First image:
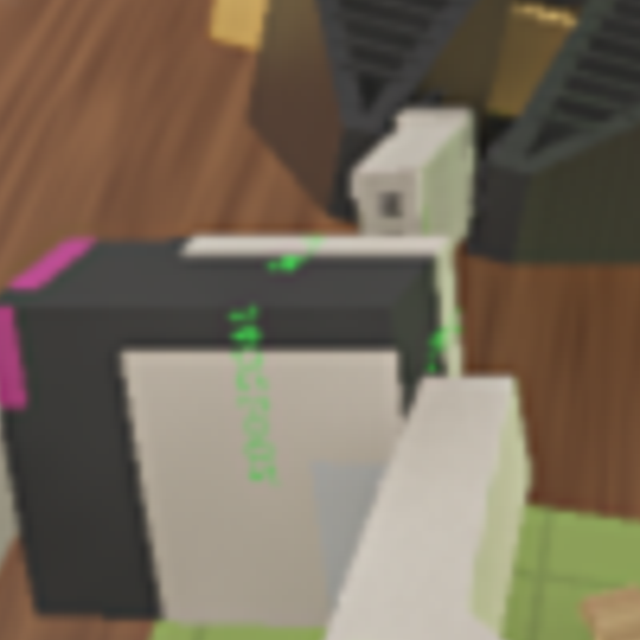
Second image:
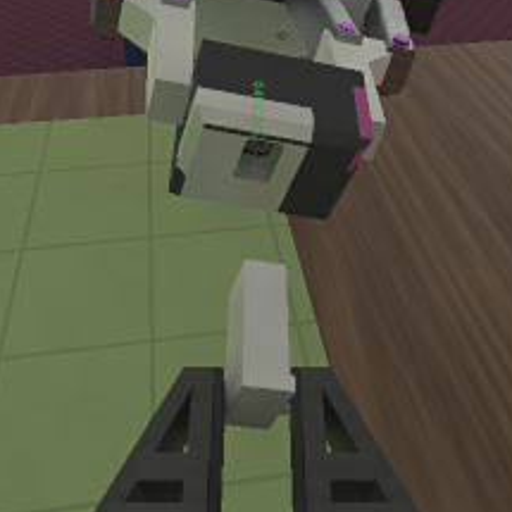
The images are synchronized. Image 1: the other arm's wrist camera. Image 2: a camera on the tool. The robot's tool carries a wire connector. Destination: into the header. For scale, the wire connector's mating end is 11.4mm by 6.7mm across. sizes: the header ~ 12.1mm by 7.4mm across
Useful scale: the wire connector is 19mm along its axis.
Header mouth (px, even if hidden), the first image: (304, 342)
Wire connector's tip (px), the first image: (391, 225)
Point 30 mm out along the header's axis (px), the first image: (398, 236)
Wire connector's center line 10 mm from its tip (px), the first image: (418, 196)
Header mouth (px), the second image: (258, 161)
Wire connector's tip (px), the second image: (256, 279)
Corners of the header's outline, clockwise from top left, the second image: (247, 137), (285, 144), (268, 183), (231, 177)
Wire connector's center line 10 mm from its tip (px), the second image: (256, 344)
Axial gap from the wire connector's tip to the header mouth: 25.4 mm
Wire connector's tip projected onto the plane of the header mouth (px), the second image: (257, 152)
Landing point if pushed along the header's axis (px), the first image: (310, 313)
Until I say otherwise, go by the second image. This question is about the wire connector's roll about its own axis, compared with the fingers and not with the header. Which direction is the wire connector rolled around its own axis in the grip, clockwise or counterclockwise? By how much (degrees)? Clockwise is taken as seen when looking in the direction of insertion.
15 degrees clockwise
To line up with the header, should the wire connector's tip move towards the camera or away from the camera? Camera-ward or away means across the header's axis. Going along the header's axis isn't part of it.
Away
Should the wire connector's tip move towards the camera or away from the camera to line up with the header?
Away
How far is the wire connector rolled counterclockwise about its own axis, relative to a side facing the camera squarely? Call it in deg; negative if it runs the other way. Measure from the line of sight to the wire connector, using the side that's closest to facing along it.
-15
